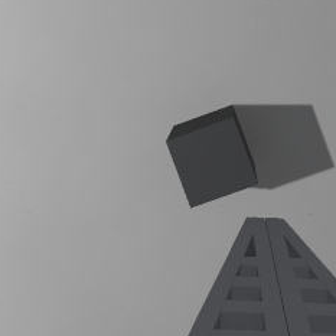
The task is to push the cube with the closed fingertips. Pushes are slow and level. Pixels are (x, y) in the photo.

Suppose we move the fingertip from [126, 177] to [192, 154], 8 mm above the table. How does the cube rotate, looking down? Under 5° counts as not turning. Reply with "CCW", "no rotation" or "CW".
no rotation
